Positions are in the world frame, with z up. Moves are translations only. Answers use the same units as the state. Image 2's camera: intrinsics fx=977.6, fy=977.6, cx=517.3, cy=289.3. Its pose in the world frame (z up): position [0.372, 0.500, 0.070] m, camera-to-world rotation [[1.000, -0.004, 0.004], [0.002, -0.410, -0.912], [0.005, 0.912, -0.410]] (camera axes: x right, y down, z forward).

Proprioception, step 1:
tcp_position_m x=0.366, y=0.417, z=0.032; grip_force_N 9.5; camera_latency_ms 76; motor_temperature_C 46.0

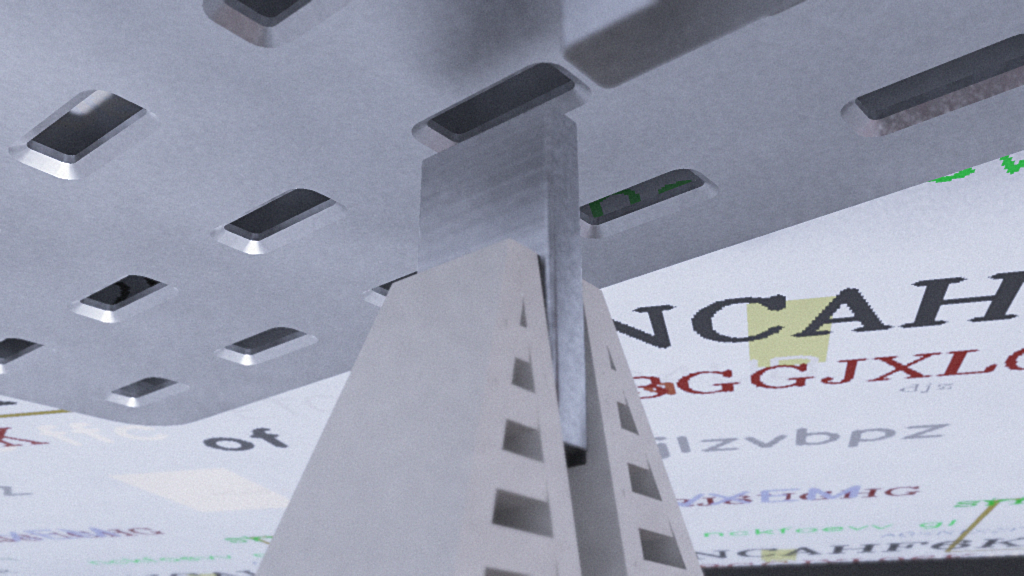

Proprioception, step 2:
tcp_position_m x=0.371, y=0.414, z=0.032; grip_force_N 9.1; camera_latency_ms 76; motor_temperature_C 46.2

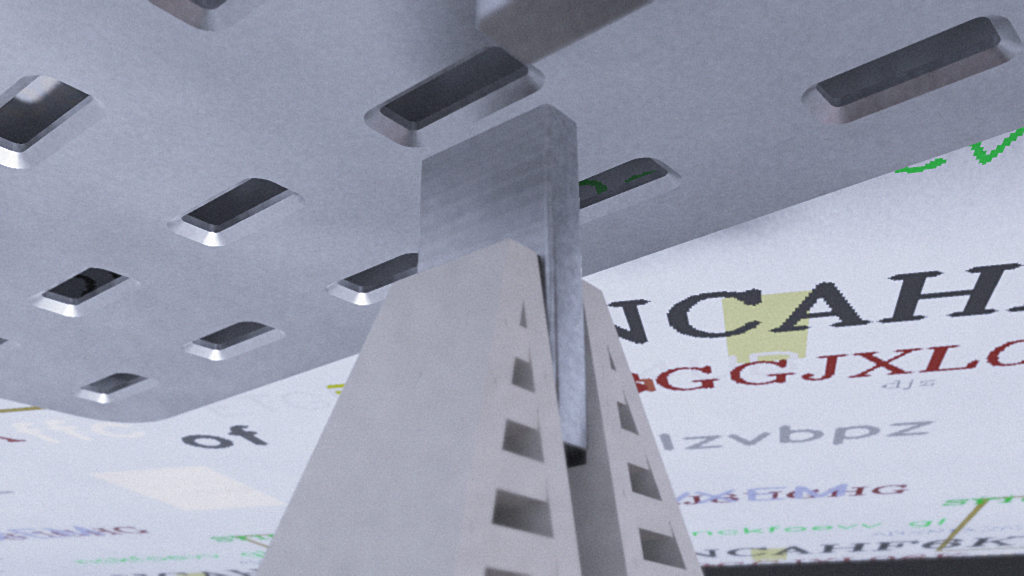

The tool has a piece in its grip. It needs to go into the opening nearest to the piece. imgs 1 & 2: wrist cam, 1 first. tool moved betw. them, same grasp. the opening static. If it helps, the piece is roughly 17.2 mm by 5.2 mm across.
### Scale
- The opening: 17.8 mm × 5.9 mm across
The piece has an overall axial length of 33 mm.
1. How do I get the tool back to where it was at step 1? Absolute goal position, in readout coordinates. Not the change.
x=0.366, y=0.417, z=0.032
